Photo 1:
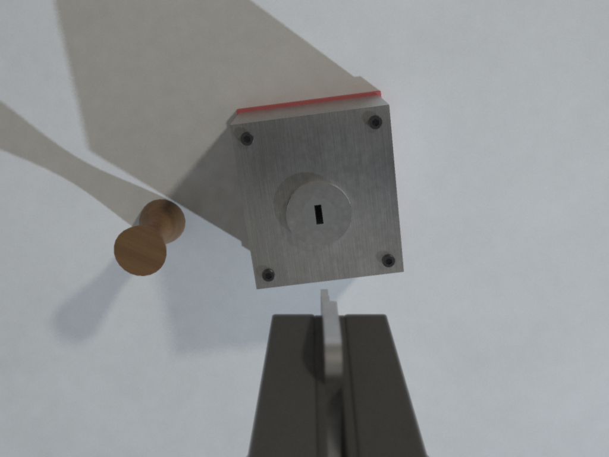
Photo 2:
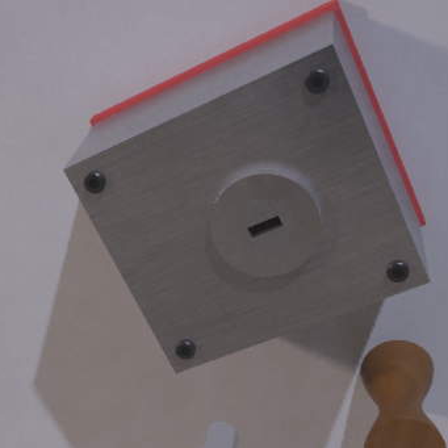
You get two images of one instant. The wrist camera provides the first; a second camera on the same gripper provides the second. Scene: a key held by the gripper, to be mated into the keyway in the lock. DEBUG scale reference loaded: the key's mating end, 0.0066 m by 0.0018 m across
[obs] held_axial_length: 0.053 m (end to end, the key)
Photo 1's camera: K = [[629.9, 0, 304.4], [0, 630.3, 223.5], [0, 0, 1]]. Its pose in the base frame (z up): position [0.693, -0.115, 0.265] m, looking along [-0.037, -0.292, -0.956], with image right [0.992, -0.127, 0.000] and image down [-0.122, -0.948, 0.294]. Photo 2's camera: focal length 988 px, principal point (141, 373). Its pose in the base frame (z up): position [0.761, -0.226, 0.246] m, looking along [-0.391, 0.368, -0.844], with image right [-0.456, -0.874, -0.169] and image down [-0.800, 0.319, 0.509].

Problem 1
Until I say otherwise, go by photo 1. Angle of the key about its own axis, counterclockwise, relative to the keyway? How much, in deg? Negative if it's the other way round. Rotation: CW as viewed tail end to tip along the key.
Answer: -7

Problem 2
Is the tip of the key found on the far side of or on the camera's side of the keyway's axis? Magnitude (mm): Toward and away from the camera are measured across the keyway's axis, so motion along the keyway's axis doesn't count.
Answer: Camera's side, 2.4 mm

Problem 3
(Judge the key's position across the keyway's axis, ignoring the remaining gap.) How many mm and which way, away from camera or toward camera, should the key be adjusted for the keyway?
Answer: 2.4 mm away from the camera.

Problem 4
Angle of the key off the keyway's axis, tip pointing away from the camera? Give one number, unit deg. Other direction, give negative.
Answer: 0

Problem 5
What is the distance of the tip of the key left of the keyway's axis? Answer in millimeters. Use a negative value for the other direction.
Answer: 0.2
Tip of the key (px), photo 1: (324, 292)
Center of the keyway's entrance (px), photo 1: (318, 214)
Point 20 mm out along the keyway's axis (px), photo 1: (320, 231)
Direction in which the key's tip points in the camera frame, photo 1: [0.00, -0.29, 0.96]
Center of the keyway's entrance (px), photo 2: (265, 226)
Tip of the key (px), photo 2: (218, 426)
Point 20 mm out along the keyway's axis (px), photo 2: (258, 264)
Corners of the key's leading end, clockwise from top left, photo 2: (210, 423), (222, 420), (226, 430), (214, 432)
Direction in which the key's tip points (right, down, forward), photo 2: [0.17, -0.51, 0.84]
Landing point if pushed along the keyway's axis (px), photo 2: (255, 231)
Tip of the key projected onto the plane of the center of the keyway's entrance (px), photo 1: (317, 208)
